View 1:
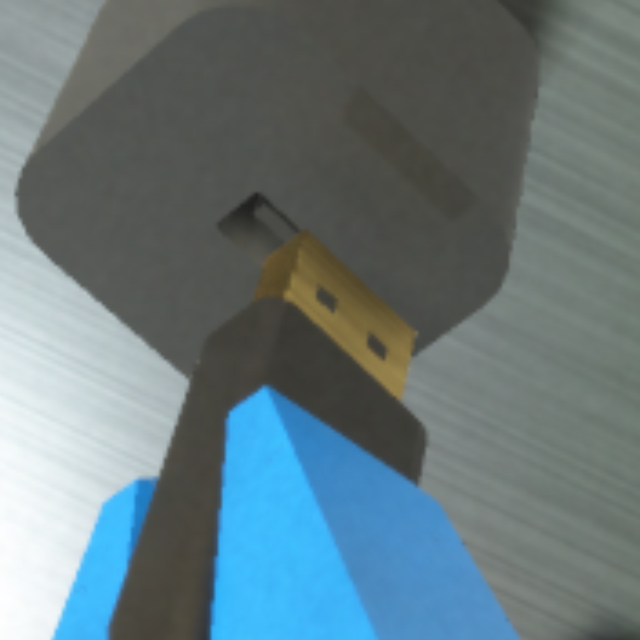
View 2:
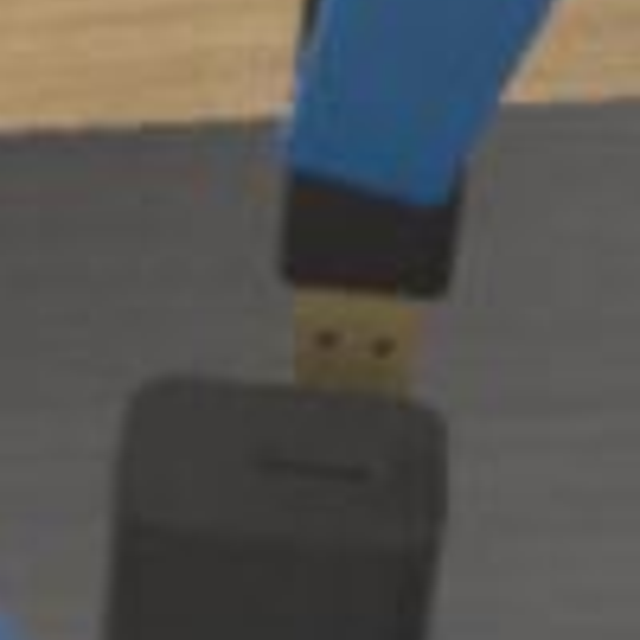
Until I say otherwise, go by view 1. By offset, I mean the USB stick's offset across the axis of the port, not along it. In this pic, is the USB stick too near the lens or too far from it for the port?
Too near
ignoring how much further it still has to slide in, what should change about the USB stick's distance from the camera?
make it farther
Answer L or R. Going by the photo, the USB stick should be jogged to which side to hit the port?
L
